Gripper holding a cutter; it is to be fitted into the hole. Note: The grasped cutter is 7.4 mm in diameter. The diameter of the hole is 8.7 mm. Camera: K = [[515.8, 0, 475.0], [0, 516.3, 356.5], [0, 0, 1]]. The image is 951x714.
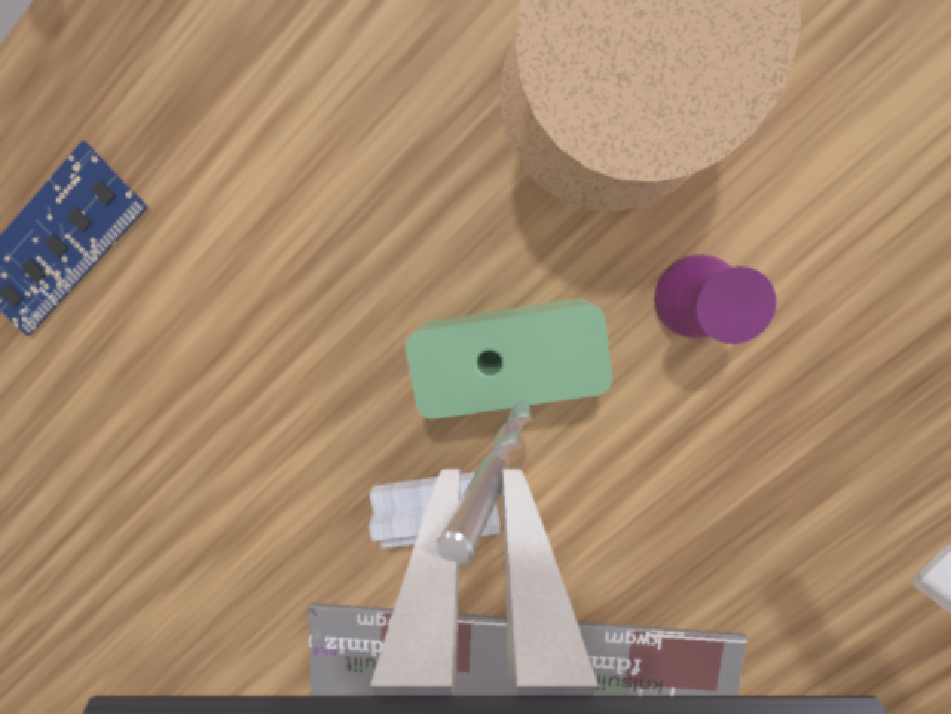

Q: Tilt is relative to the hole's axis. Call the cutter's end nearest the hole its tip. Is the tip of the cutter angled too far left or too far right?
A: Too far right
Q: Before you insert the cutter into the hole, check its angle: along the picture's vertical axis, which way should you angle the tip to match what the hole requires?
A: Down
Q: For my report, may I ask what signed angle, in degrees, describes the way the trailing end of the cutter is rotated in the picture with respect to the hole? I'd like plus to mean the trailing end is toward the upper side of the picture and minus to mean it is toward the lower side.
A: -5°
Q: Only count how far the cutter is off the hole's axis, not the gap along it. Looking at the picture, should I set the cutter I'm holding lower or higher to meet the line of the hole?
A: higher
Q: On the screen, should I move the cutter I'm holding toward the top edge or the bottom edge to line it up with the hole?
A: top
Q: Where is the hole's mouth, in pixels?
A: [489, 363]
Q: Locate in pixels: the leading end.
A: [525, 408]
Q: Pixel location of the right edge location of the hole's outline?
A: [502, 363]
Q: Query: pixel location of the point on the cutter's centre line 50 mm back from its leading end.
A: [485, 488]
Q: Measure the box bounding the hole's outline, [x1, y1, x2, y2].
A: [476, 350, 502, 376]
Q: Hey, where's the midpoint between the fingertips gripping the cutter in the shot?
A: [481, 474]
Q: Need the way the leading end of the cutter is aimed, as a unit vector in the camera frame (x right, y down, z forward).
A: [0.27, -0.27, 0.92]
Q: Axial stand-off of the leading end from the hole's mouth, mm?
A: Can't tell exactly from nearly end-on: about 0 to 13 mm. A look from the side would help.
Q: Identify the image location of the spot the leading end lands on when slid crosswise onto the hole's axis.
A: [488, 369]
